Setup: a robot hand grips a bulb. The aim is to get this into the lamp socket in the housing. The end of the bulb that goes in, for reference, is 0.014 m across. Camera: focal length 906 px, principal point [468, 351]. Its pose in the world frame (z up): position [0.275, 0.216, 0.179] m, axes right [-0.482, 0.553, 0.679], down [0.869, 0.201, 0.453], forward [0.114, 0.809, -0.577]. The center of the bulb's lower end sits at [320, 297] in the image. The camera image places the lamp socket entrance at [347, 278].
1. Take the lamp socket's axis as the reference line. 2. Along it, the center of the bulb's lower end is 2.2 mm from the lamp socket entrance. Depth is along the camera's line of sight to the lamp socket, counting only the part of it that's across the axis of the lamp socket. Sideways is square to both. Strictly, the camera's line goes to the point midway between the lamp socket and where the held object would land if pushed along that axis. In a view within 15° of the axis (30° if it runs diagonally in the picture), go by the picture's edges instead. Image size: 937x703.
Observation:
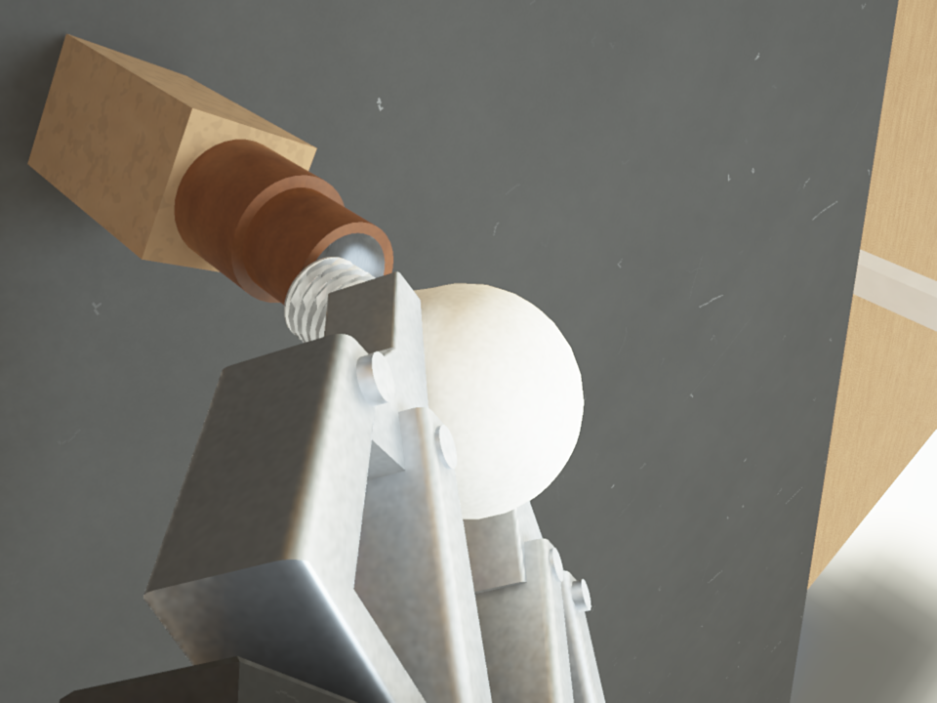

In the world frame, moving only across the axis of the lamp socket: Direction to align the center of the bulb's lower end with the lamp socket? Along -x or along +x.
-x
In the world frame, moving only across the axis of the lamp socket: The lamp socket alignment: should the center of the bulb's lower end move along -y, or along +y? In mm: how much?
+y, 5.1 mm
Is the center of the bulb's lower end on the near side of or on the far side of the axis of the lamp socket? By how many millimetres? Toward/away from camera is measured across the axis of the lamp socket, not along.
near side, 4.4 mm
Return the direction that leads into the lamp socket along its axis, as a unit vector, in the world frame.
[0.00, 0.00, -1.00]
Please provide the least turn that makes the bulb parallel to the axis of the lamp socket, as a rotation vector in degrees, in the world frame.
[0, 0, 0]
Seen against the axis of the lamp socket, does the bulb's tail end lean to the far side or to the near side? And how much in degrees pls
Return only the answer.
0.0°
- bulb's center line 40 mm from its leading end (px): [511, 433]
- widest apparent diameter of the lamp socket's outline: 96 px
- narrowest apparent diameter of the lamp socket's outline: 67 px
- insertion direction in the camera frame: [-0.68, -0.45, 0.58]
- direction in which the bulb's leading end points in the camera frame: [-0.68, -0.45, 0.58]
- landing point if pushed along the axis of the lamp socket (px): [312, 291]
